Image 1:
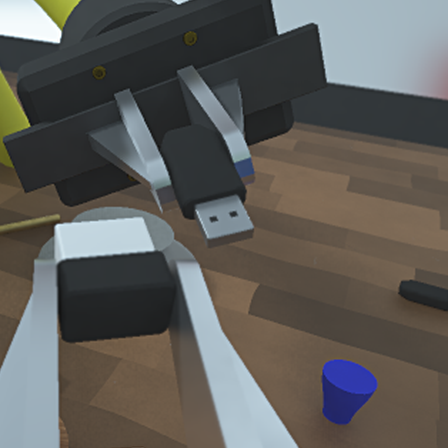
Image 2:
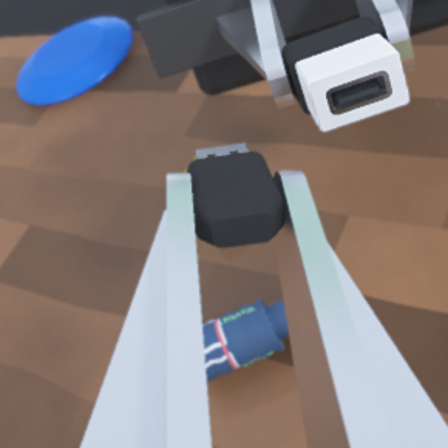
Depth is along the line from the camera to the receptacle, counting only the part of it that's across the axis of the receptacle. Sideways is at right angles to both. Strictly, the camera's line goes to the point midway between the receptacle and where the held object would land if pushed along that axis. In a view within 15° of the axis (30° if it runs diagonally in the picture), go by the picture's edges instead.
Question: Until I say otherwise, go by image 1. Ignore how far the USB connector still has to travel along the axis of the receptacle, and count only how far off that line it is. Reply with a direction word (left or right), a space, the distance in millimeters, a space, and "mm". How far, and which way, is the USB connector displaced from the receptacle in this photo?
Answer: right 30.8 mm
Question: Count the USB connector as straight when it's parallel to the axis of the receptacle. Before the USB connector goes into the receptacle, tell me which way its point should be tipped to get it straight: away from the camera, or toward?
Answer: Toward
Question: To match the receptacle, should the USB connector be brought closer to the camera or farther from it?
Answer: Closer
